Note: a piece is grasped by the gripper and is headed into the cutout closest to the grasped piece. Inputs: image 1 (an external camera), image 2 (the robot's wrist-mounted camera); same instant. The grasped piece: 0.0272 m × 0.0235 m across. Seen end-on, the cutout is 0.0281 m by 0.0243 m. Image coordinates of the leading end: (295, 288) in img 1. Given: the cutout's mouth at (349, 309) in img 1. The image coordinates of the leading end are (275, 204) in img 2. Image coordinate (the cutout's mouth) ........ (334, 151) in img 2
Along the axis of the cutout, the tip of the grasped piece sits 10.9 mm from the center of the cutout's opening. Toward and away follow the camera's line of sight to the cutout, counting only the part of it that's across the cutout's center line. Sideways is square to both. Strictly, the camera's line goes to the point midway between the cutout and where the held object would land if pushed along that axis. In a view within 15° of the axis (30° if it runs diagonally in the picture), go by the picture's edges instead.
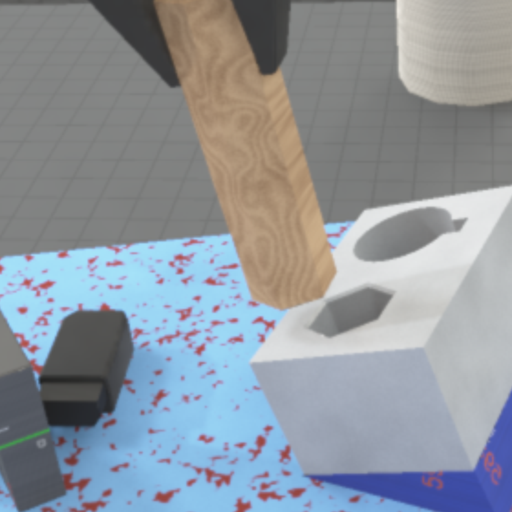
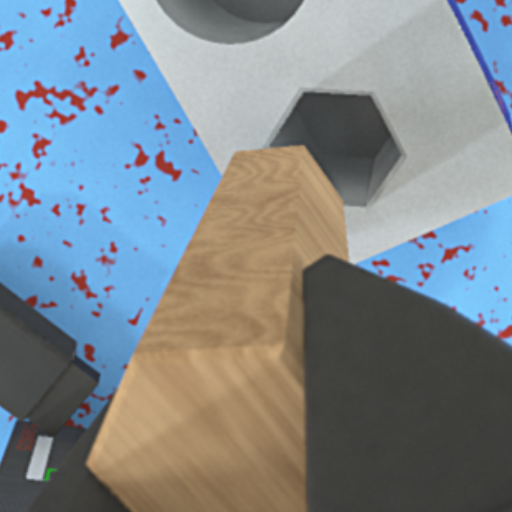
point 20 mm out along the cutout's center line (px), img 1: (325, 253)
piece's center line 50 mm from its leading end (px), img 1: (249, 137)
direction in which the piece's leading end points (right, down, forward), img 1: [0.23, 0.82, 0.52]
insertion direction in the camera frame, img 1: [0.36, 0.81, 0.46]
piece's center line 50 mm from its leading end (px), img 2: (257, 295)
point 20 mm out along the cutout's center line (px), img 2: (324, 179)
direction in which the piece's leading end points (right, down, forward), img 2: [0.11, -0.36, 0.93]
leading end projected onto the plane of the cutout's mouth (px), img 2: (283, 187)
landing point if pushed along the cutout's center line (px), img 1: (308, 318)
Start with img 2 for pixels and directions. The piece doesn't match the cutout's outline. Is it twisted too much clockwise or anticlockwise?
anticlockwise
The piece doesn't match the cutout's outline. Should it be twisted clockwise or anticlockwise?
clockwise
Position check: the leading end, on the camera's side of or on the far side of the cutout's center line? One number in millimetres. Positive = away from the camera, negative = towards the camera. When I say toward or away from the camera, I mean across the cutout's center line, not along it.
12.1
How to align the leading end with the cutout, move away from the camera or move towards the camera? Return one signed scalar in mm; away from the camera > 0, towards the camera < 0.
-12.1
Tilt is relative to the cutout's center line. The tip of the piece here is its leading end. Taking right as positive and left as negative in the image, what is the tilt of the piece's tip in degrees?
-4°
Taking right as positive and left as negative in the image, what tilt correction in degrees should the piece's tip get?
4°
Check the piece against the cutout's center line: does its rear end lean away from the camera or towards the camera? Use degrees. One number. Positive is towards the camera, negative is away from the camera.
7
